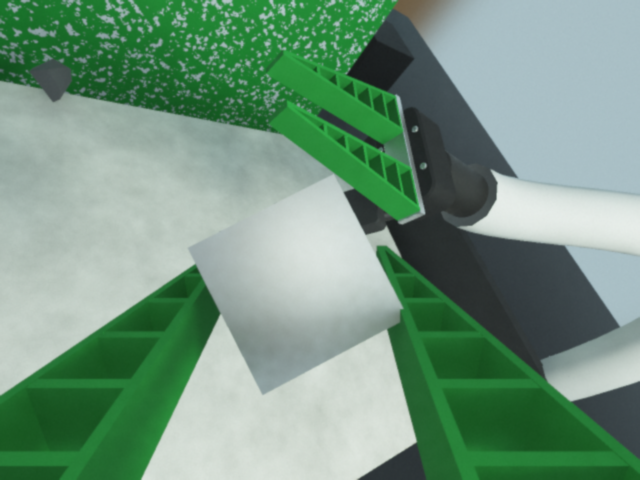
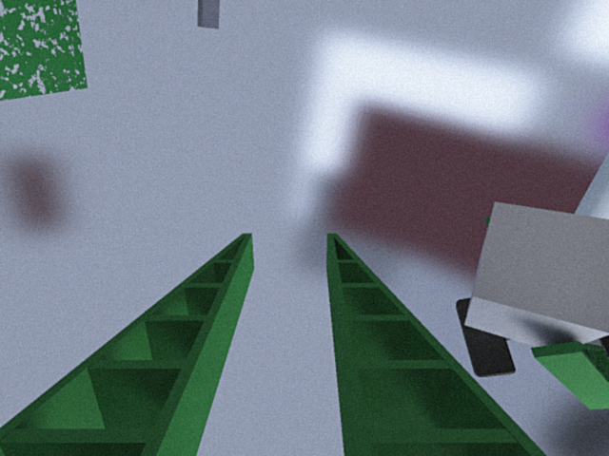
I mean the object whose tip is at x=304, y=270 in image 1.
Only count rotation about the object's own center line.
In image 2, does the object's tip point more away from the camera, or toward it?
toward
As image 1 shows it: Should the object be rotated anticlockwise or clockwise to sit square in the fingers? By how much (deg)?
clockwise, 27°
